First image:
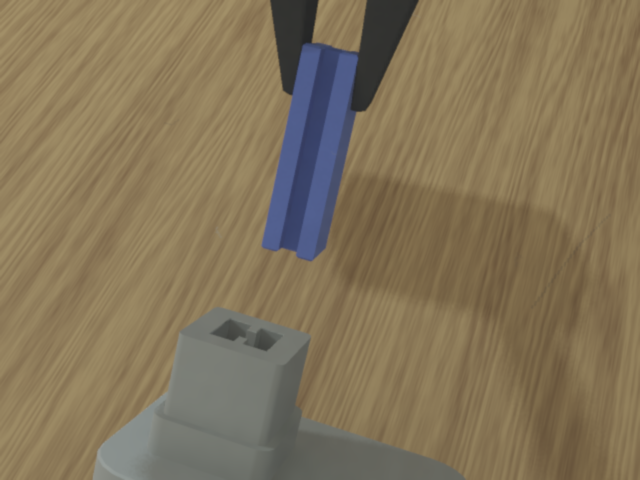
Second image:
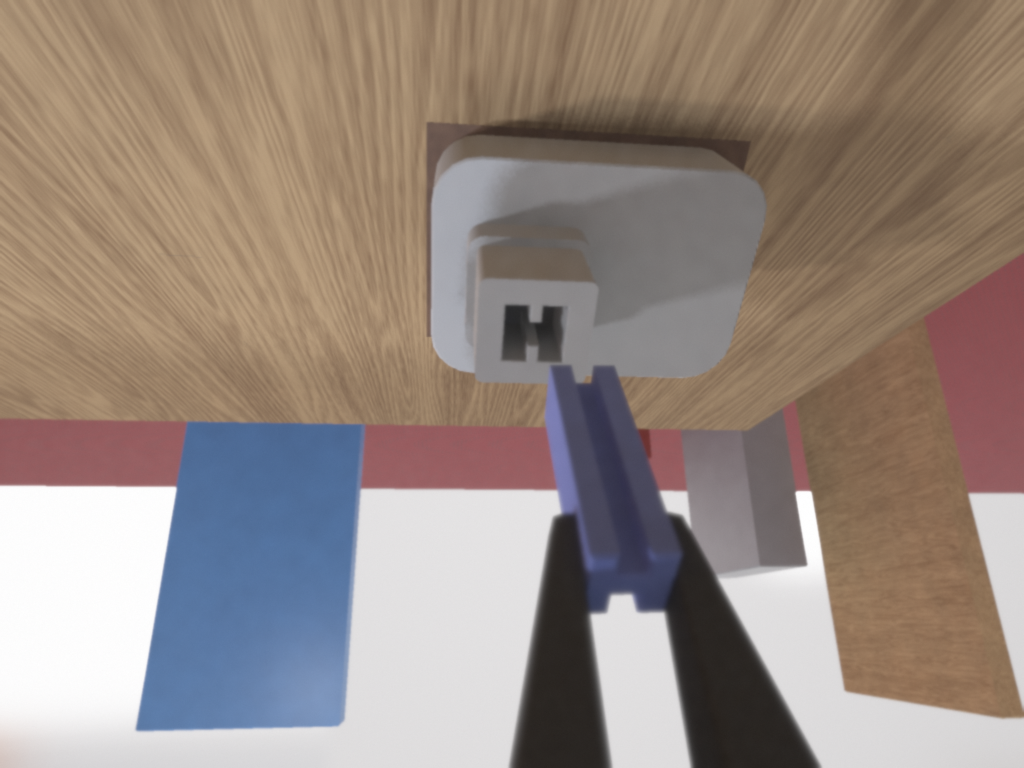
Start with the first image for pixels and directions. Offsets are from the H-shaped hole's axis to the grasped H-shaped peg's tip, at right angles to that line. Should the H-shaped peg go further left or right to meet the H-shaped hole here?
left
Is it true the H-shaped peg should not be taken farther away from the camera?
No
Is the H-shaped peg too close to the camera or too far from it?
Too close
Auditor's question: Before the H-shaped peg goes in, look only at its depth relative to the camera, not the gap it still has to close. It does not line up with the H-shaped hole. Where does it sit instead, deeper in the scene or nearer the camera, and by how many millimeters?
Nearer the camera, 1.3 mm
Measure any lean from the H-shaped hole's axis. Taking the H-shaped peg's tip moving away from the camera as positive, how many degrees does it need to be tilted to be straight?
-2.1°
